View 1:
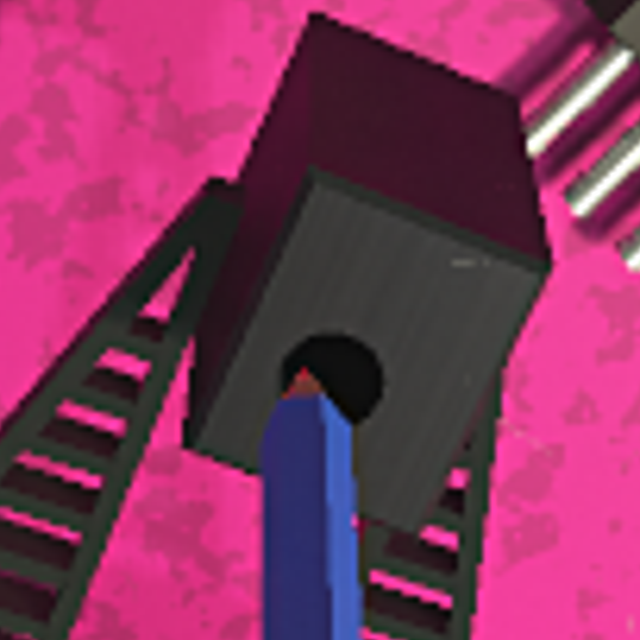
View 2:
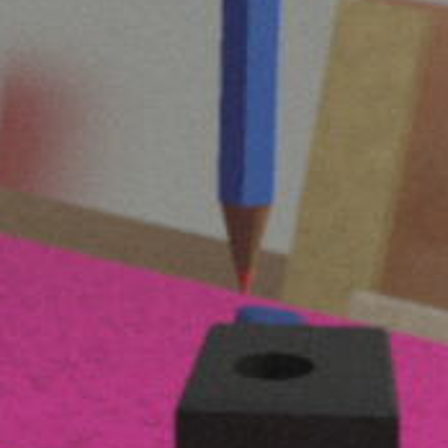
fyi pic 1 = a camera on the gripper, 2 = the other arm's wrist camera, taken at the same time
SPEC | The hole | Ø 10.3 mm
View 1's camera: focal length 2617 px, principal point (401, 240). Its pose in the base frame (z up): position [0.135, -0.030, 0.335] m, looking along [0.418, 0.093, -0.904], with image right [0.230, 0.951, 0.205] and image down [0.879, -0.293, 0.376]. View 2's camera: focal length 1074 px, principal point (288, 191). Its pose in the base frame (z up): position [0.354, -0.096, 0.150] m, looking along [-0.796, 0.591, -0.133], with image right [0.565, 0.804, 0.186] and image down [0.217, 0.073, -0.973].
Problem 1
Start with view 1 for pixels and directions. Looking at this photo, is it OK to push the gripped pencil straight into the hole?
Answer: Not yet. Shift the gripped pencil 2.5 mm right and 4.6 mm away from the camera. Then slide it straight in.
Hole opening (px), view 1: (331, 382)
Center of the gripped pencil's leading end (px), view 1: (304, 373)
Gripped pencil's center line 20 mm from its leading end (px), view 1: (306, 473)
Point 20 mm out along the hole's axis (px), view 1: (331, 474)
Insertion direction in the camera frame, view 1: [-0.03, -0.36, 0.93]
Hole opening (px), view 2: (274, 366)
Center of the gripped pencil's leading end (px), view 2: (243, 292)
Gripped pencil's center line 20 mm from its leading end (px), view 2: (248, 134)
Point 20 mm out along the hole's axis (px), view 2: (275, 207)
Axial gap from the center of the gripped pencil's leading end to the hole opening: 8.3 mm
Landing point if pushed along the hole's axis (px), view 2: (243, 356)
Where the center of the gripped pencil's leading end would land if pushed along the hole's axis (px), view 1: (305, 337)

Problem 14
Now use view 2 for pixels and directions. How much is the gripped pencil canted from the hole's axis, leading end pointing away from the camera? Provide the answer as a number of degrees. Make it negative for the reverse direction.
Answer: +1
